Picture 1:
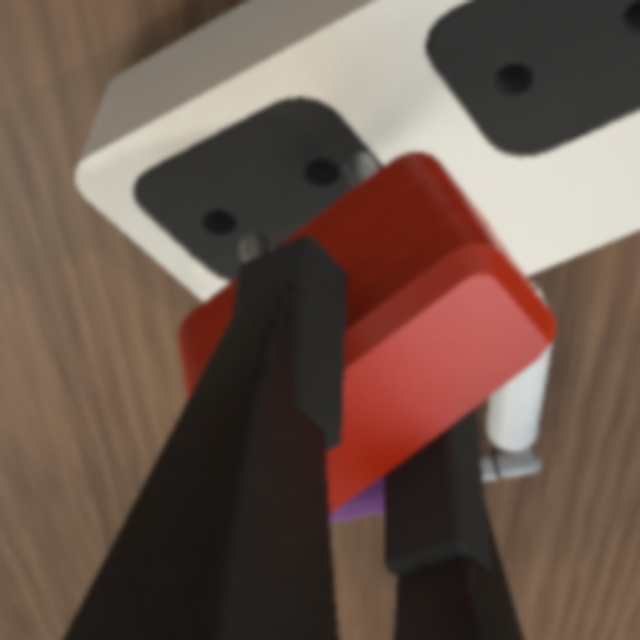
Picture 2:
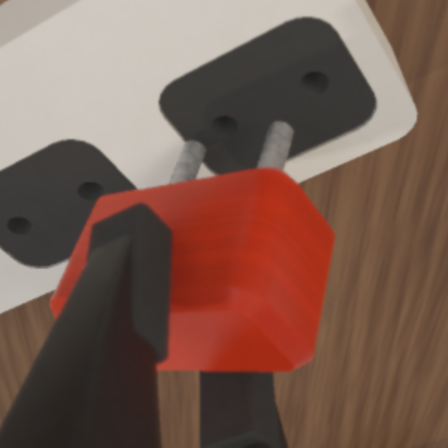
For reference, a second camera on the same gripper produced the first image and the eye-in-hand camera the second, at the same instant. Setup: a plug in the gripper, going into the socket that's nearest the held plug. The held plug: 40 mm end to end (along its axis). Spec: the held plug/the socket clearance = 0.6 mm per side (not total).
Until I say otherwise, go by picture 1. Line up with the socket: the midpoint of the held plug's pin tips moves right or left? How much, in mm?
5 mm left

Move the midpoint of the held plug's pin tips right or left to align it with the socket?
Left

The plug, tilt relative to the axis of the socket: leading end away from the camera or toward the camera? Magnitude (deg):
12.1° away

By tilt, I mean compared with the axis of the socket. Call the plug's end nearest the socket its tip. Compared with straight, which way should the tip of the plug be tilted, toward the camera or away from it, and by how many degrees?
Toward the camera, 12.1°

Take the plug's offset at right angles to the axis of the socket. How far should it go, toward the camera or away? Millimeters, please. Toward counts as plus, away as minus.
-4 mm

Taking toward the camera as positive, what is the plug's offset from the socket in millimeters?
4 mm

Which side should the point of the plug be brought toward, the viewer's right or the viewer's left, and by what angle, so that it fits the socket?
The viewer's right, 15.0°

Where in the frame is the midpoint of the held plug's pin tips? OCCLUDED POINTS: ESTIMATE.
(305, 203)

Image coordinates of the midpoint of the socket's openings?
(269, 198)

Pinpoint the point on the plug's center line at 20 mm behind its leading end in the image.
(340, 289)

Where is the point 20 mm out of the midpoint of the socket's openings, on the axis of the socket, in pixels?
(255, 302)

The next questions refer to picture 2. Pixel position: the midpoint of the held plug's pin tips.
(236, 137)

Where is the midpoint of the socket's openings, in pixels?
(268, 105)

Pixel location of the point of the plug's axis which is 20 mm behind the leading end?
(207, 227)

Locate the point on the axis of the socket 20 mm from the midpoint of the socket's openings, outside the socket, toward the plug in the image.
(278, 181)

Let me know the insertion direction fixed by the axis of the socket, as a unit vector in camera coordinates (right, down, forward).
[-0.01, -0.61, 0.79]

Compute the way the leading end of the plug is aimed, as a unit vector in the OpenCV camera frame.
[0.27, -0.71, 0.65]

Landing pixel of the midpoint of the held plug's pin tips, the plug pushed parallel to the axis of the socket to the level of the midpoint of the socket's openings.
(235, 120)

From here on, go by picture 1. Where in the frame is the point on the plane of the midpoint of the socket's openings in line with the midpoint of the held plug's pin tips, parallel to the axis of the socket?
(307, 180)
